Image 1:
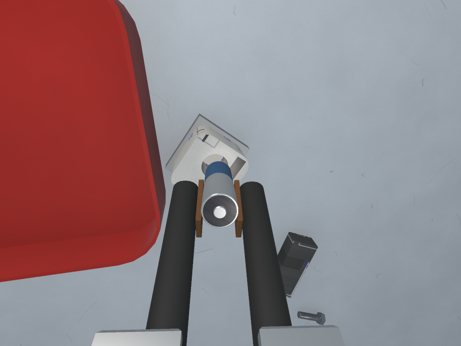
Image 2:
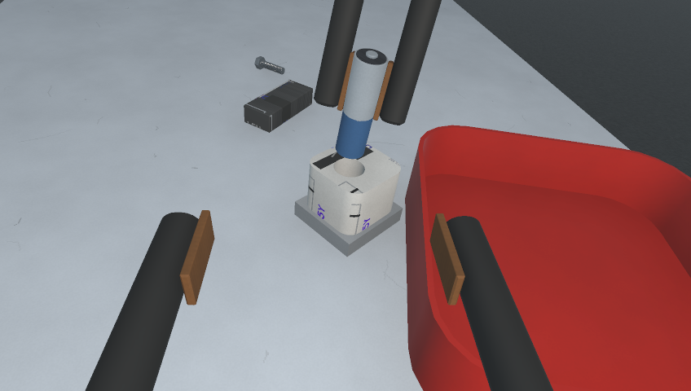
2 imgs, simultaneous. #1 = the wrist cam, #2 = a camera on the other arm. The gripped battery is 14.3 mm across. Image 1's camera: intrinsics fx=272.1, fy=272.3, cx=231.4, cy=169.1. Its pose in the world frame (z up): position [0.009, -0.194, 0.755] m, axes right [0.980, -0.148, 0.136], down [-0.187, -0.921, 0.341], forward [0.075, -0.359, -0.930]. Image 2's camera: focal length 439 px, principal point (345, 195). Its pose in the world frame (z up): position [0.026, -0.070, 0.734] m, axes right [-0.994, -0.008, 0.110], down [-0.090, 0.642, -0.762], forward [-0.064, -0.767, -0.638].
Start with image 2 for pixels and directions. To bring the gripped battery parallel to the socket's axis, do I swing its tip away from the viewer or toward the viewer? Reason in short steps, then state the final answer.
Tip at (349, 149)
50 mm back along its center line: (371, 56)
If it were straight, that would be at (363, 50)
The difference has a component of 3.8 px toward the viewer
At about 0.94 px/mm, that's 3.8 / 0.94 = 4.0 mm
Its rear end leans asin(4.0 / 50) = 5° that way, so its tip points away from the viewer
=> toward
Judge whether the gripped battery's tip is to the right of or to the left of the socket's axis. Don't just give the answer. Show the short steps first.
Tip at (349, 149), socket at (349, 167)
Gap along the axis ≈ 10.2 mm
Pushed straight in, it lands at (347, 166)
Its miss has a component of 2.0 px to the left
Scale that way ≈ 1.99 px/mm
Offset = 2.0 / 1.99 = 1.0 mm
=> left
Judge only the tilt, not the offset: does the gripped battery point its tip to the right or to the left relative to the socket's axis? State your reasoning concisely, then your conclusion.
Tip at (349, 149)
50 mm back along its center line: (371, 56)
If it were straight, that would be at (363, 50)
The difference has a component of 8.5 px to the right
At about 2.42 px/mm, that's 8.5 / 2.42 = 3.5 mm
Its rear end leans asin(3.5 / 50) = 4° that way, so its tip points to the left
=> left
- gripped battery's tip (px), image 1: (218, 173)
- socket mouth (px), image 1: (215, 166)
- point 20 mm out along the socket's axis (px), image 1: (218, 179)
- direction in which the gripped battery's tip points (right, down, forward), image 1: [-0.06, -0.27, 0.96]
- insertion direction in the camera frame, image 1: [-0.14, -0.34, 0.93]
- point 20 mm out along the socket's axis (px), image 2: (354, 133)
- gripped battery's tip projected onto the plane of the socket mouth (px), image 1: (216, 167)
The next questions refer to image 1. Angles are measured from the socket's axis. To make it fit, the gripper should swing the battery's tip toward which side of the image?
Left
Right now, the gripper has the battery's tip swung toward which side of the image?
Right
